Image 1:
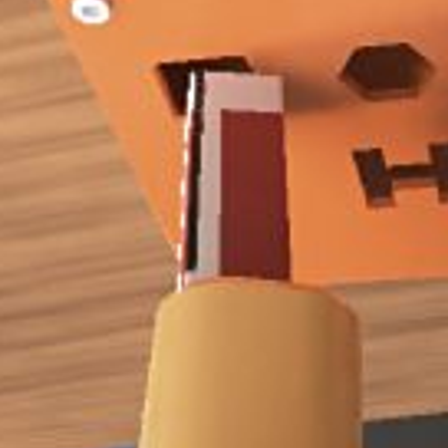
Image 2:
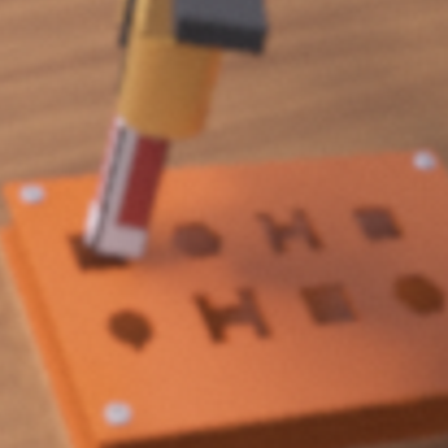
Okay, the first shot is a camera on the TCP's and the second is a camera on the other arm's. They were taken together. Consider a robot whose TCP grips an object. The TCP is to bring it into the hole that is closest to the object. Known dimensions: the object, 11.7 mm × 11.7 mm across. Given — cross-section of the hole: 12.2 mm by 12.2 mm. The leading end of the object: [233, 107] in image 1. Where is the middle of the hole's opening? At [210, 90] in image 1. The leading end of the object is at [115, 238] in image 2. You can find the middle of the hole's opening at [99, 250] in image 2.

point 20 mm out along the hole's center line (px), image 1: [194, 226]
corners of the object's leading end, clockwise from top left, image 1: [192, 70], [282, 76], [272, 142], [185, 137]
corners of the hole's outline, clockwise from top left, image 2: [65, 234], [116, 229], [132, 266], [80, 272]
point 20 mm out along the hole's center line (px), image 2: [112, 183]
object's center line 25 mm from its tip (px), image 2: [139, 142]
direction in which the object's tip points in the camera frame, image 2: [-0.13, 0.76, 0.63]
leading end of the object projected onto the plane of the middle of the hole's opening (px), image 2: [113, 248]
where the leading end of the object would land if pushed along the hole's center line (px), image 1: [235, 87]
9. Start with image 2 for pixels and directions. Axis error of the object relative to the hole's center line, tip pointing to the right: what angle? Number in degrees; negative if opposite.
-1.9
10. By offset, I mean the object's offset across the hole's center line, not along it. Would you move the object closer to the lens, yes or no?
Yes
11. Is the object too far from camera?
Yes
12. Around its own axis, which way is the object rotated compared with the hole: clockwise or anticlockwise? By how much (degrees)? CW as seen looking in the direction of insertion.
clockwise, 18.2°
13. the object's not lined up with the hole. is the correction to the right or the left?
to the left
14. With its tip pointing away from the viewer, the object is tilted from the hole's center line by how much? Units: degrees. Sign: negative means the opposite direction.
-11.4
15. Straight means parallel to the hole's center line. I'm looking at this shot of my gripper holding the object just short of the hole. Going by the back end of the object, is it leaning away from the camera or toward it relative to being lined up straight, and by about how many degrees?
Away from the camera, 11.4°
